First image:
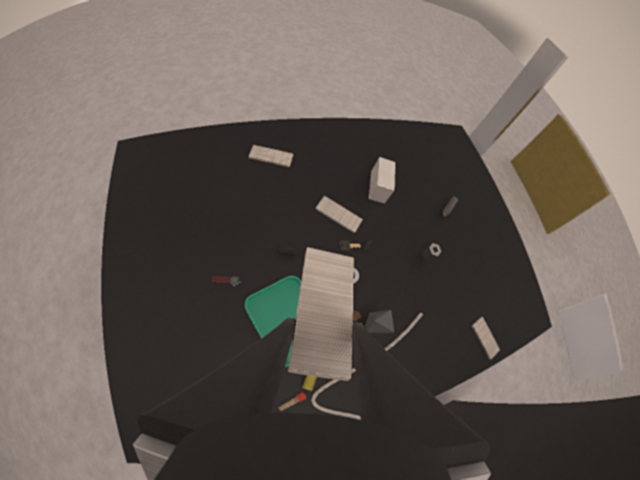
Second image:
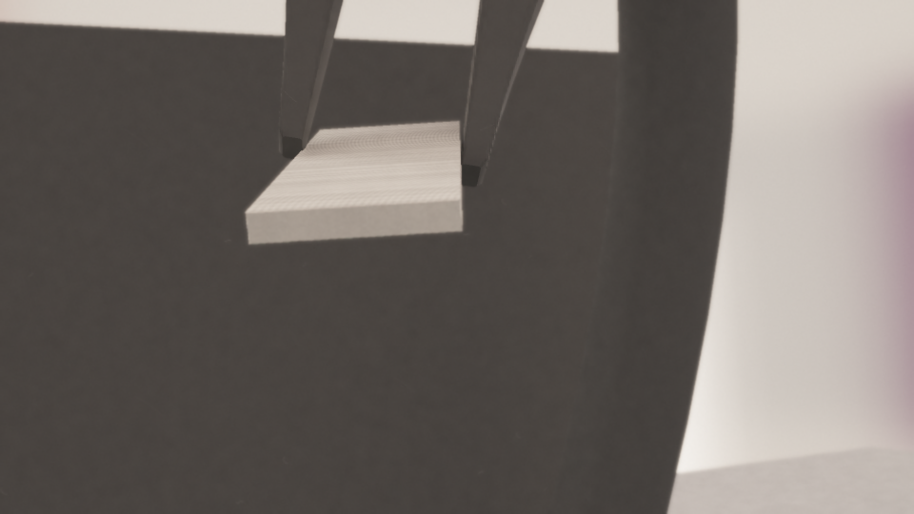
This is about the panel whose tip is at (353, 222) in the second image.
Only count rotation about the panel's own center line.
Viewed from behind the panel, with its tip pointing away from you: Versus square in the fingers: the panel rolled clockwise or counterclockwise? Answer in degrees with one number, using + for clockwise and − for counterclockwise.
+13

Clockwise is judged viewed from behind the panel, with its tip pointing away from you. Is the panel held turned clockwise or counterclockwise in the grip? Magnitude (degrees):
clockwise, 13°

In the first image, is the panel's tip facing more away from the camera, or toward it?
away

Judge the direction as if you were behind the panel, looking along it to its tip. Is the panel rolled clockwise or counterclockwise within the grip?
clockwise
